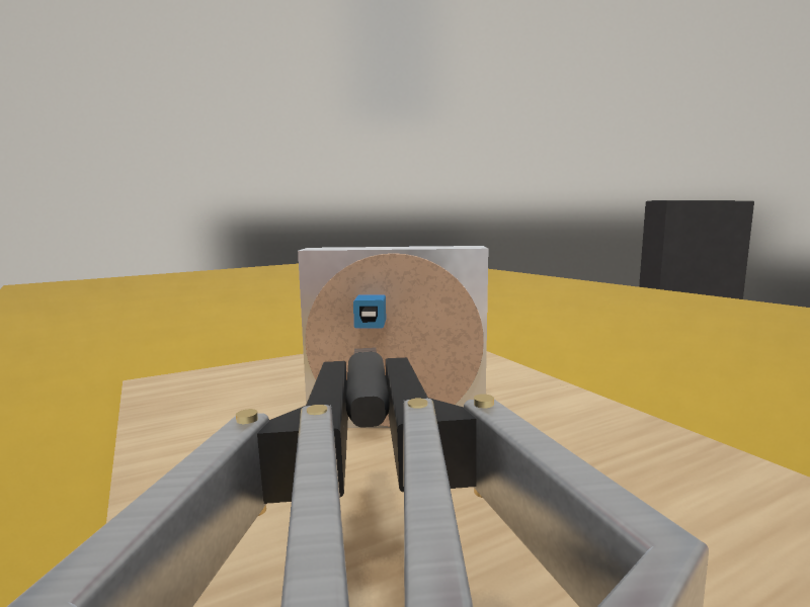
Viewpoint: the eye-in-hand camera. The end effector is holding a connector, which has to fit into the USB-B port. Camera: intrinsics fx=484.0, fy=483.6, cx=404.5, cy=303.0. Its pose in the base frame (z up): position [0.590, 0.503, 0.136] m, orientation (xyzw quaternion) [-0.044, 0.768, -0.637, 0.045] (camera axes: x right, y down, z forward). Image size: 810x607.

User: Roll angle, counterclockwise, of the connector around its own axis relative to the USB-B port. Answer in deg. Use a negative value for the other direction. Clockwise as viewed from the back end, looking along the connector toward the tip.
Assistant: 1
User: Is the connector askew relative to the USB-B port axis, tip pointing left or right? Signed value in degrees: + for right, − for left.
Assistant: -7
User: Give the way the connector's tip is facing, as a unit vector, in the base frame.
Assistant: [0.22, -0.98, 0.01]
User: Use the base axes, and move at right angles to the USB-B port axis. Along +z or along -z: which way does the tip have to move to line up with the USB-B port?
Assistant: +z
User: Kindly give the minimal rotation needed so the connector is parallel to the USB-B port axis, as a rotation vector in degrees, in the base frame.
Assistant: [1, 0, -7]
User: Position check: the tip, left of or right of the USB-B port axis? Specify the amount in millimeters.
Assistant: 3.3 mm right
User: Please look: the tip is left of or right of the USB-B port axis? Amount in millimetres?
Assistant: 3.3 mm right
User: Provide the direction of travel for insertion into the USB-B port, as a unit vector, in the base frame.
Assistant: [0.09, -1.00, 0.00]
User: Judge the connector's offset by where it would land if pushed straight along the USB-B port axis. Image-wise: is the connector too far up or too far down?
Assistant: Too far down
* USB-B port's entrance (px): (368, 314)
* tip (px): (365, 357)
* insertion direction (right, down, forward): [0.03, -0.18, 0.98]
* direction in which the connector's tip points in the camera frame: [-0.09, -0.19, 0.98]
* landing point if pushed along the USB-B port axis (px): (375, 329)
